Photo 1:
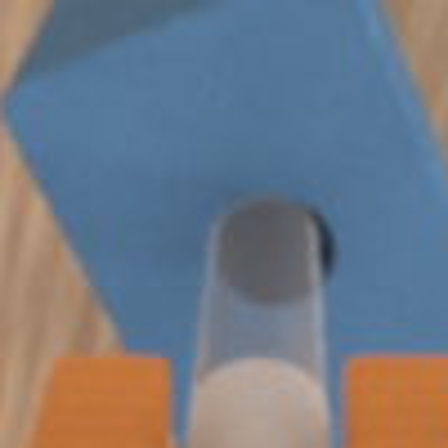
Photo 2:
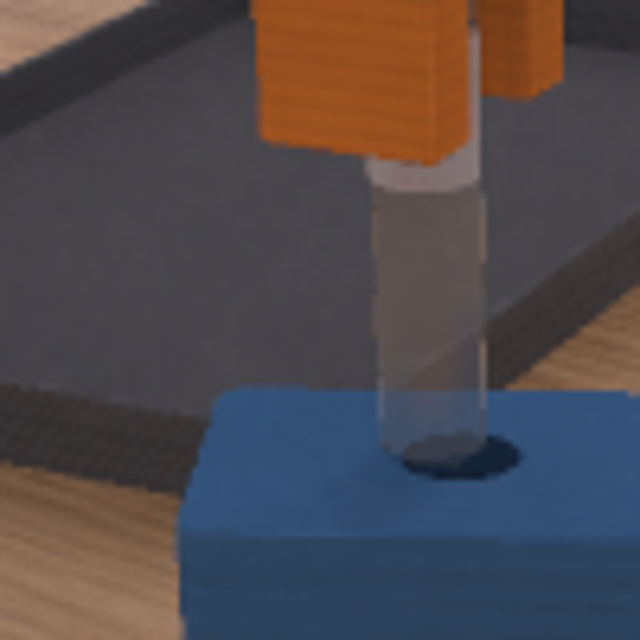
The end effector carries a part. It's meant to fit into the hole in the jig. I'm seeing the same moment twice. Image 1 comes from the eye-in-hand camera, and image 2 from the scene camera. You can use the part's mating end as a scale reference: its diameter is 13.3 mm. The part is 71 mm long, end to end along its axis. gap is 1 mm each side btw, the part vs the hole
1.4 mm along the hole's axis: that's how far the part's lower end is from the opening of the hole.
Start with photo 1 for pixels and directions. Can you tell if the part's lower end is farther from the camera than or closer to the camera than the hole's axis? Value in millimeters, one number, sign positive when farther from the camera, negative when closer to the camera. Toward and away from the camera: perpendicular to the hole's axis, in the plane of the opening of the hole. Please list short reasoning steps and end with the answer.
Photo 1: tip at (263, 237), hole at (274, 253)
Photo 2: tip at (433, 446), hole at (460, 456)
Let g be the gap along the axis, d the offset away from photo 1's camera, and s the offset to the right in photo 1
s ≈ -1.3 mm
In photo 1 it looks -1.9 mm out along the axis: 0.49 g + 0.87 d + 0.01 s = -1.9
In photo 2 it looks 1.4 mm out along the axis: 0.92 g - 0.17 d + 0.35 s = 1.4
Solving: g = 1.5 mm, d = -3.0 mm
Final answer: -3.0
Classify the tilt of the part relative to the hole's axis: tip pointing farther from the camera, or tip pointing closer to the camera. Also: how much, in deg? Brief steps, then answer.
If it were straight, the part would be seen about 29° from end-on
It's seen about 29° from end-on
Its tail end leans 29 - 29 = 0°
Final answer: 0°
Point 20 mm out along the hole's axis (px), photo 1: (276, 345)
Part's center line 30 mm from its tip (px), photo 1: (259, 385)
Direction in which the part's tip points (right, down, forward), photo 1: [0.00, -0.31, 0.95]
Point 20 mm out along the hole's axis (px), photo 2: (457, 304)
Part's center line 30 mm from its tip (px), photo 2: (426, 215)
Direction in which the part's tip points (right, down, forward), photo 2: [0.02, 0.87, 0.48]
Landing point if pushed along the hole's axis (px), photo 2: (433, 456)
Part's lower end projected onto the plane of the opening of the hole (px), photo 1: (263, 232)
